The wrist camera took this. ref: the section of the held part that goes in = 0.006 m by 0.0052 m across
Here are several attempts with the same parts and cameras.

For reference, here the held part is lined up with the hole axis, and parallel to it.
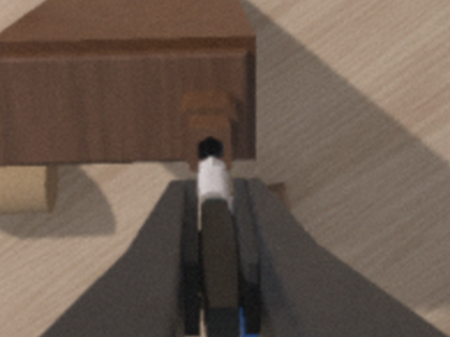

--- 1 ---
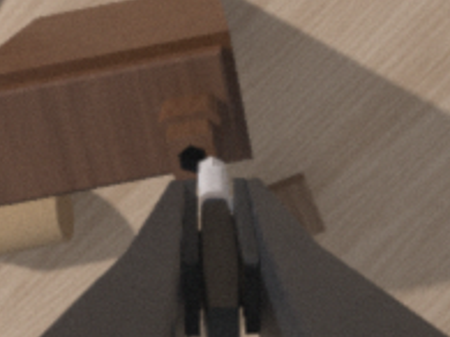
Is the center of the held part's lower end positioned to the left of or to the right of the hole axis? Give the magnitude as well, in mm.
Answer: right, 3.8 mm

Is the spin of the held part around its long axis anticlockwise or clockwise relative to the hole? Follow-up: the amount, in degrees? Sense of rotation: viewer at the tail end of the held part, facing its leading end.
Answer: clockwise, 10°

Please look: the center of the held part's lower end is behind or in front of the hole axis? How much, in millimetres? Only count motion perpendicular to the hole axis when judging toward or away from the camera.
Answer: behind, 1.7 mm
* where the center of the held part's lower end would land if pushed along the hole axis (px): (211, 165)

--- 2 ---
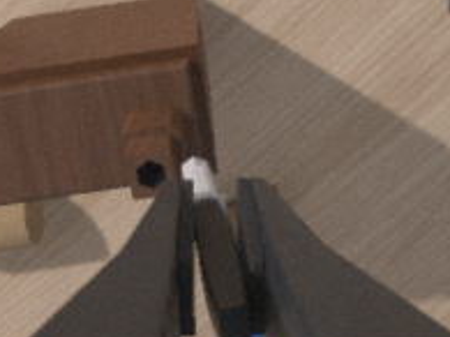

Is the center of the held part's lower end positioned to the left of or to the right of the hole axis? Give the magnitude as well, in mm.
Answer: right, 9.0 mm

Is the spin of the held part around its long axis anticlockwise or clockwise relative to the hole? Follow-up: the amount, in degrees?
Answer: clockwise, 1°

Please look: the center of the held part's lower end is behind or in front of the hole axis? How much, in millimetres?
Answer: in front, 1.8 mm
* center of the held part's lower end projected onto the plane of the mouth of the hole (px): (195, 168)

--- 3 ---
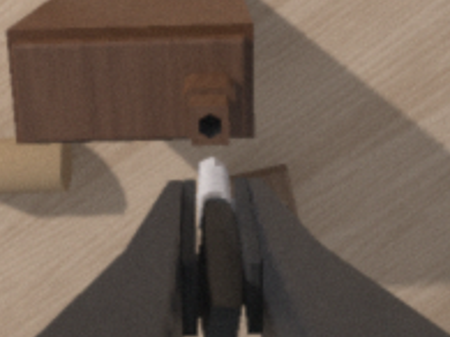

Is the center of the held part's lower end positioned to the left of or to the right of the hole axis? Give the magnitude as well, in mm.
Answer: right, 0.1 mm

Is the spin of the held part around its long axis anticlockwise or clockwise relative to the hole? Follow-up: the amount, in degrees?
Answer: clockwise, 9°

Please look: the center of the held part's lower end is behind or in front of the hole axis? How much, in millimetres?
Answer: in front, 0.2 mm
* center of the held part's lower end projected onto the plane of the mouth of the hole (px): (210, 125)
